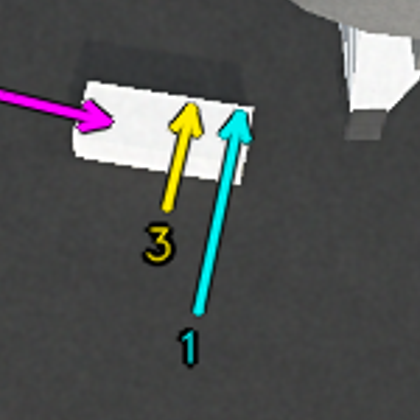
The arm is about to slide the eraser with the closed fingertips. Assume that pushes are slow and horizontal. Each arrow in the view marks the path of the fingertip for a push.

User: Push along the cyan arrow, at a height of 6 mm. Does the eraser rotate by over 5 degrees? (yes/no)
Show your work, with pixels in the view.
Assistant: The push goes from (198, 311) to (240, 115).
In the view, it goes mostly up.
The center of mass is at (163, 132).
The push's line passes right of the center of mass.
Pushing up, right of the center of mass, turns it counterclockwise.
Answer: yes
